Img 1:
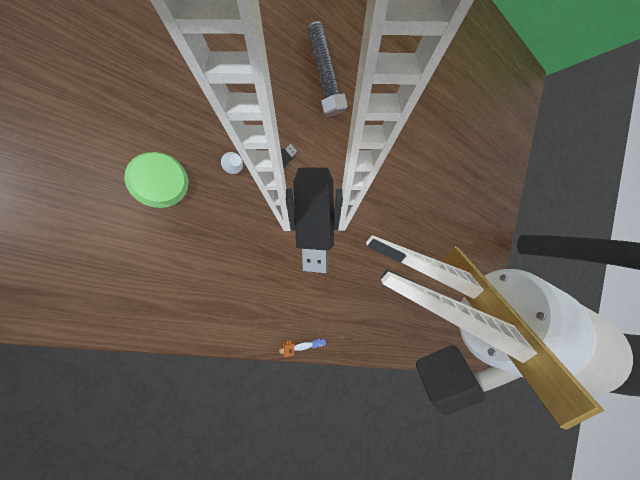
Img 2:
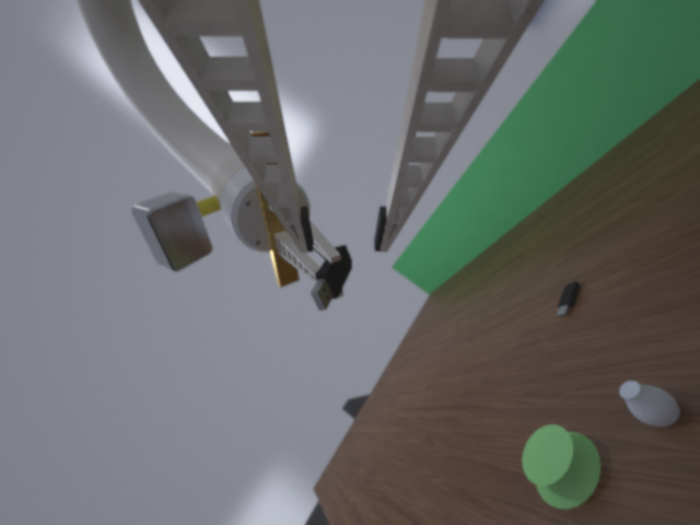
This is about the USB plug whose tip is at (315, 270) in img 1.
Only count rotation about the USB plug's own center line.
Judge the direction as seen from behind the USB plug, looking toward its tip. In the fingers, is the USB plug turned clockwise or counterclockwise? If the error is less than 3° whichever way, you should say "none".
clockwise
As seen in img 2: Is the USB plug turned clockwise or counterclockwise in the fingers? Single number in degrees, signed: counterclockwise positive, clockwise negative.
18
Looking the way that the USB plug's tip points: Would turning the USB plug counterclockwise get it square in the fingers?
yes
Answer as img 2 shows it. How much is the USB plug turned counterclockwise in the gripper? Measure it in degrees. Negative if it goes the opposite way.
18
